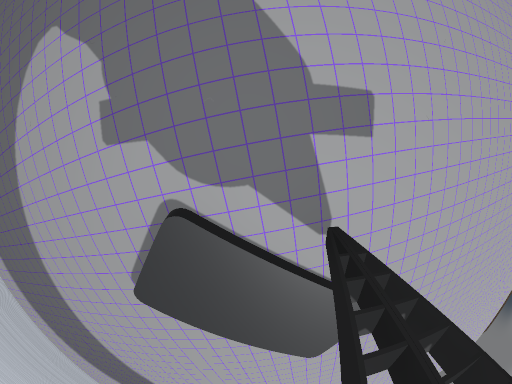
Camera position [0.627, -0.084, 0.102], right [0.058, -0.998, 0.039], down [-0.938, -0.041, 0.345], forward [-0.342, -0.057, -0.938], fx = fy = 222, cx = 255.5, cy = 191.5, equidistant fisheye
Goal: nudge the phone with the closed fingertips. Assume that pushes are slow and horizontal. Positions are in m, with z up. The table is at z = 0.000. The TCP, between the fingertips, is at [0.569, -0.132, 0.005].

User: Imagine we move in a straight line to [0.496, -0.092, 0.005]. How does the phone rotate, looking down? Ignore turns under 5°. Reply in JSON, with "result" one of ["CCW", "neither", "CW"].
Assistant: {"result": "neither"}
